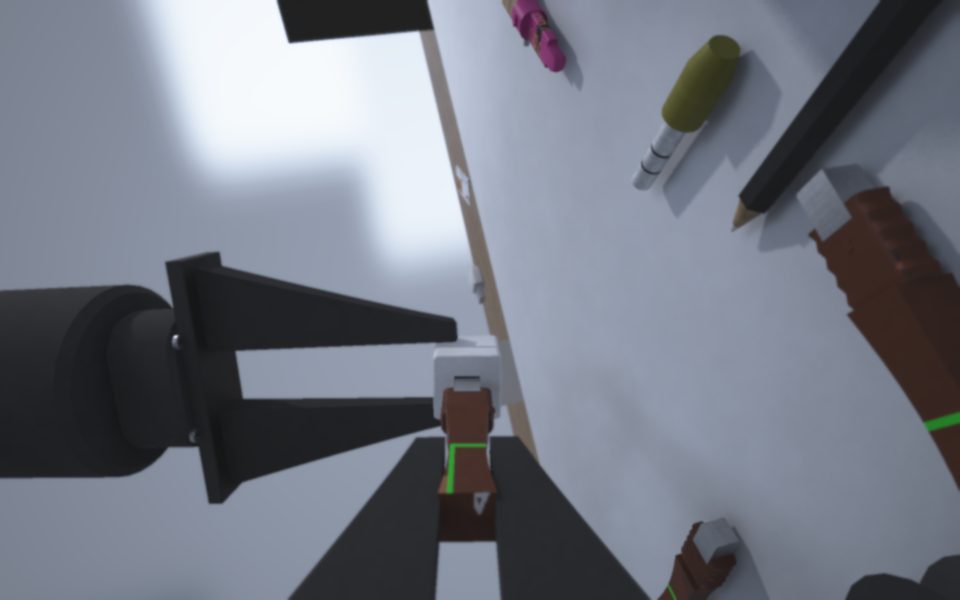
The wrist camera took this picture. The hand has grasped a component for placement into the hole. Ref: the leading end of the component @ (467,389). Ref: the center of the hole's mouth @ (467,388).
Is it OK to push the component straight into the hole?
Yes. It's lined up and straight, so slide it straight in.
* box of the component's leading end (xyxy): [454, 378, 479, 401]
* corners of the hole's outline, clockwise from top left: (454,375), (480,375), (480,400), (454,400)
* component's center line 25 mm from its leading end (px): (467,424)
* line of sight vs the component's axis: 22°
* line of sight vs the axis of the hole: 21°
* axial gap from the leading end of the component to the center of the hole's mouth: 2 mm
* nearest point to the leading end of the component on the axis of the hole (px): (467,389)
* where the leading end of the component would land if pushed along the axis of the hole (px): (467,388)
